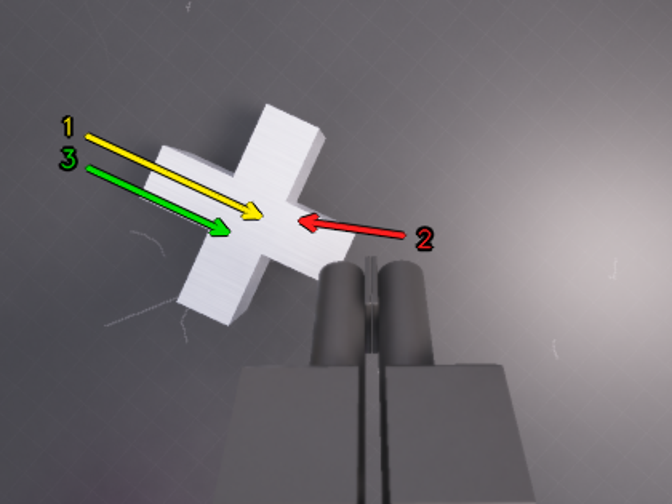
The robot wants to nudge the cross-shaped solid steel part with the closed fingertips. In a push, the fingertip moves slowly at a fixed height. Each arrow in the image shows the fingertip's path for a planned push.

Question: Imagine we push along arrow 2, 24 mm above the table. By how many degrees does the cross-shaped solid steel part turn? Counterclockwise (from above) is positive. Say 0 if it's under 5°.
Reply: 0
